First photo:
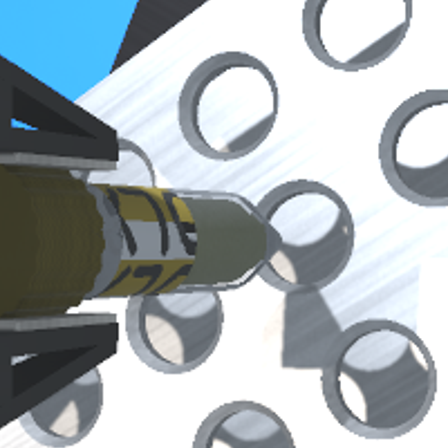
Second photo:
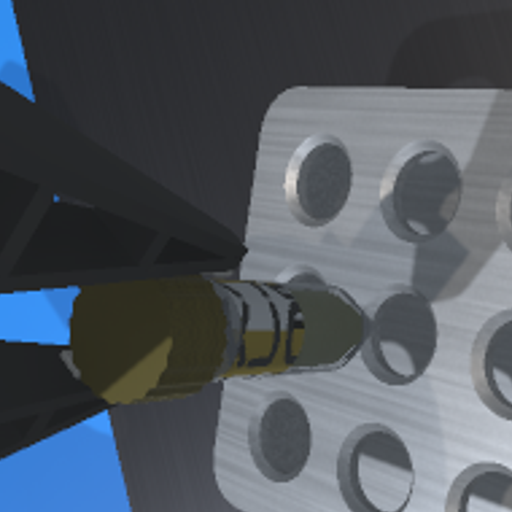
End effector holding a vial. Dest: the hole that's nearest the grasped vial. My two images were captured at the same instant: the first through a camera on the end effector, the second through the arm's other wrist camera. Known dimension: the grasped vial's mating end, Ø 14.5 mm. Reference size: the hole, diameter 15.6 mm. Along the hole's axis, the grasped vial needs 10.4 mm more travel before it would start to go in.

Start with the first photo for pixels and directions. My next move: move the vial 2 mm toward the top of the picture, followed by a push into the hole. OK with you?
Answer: Not yet. Tilt the vial's rear end 8 degrees toward the top of the picture and 8 degrees to the near side, pivoting on its tip. Then make that move, and slide it straight in.

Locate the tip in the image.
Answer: (272, 241)

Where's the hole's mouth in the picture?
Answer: (299, 236)

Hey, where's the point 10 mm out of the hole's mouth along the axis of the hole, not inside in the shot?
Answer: (276, 230)

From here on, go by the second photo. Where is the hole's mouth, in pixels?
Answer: (396, 334)

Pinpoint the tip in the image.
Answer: (365, 326)

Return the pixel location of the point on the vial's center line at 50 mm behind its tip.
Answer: (176, 331)

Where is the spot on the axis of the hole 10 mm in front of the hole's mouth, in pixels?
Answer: (360, 332)

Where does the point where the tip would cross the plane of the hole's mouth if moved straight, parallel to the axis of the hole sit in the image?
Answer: (402, 328)

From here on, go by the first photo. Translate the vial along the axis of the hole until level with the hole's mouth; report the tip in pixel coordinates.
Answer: (296, 247)
